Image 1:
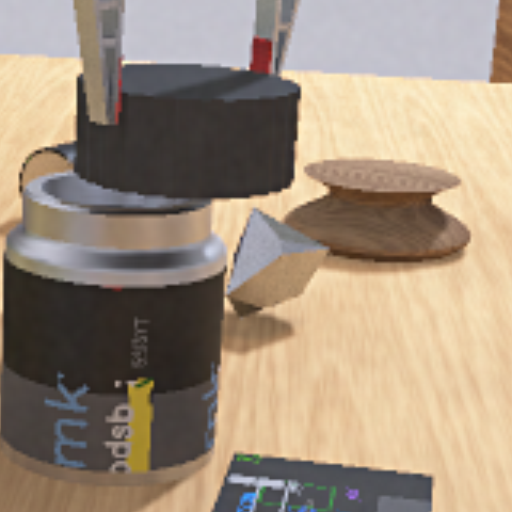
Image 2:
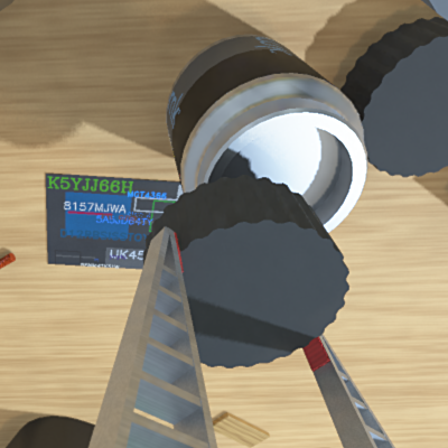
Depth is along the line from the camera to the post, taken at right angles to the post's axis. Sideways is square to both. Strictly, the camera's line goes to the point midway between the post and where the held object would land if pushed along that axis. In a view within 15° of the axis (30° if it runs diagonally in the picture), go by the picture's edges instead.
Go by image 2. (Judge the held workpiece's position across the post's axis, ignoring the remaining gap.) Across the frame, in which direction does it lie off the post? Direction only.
left
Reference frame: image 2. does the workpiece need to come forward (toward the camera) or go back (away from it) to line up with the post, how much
forward, 7.6 mm
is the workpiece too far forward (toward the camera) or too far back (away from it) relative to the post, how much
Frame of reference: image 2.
too far back, 7.6 mm
